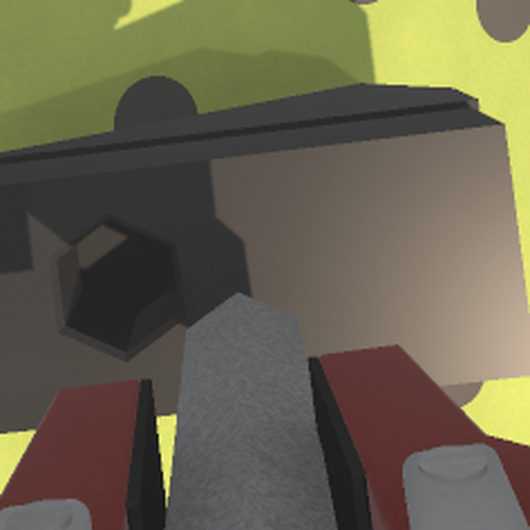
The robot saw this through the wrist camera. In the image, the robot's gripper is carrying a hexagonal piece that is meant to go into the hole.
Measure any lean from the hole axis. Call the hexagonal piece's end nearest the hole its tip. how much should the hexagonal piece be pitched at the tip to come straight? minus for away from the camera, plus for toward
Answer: -2°
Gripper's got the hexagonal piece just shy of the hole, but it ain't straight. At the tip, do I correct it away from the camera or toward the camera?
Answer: Away
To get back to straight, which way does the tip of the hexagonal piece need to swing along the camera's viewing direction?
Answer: Away from the camera
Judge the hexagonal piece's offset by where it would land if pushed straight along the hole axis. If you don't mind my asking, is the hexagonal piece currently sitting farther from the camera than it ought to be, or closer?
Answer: farther
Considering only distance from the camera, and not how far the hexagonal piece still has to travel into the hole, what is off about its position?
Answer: It is too far from the camera
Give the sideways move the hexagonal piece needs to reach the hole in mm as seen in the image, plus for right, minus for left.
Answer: -20 mm
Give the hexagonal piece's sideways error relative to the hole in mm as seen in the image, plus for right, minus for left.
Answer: +20 mm
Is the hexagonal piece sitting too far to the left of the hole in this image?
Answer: No
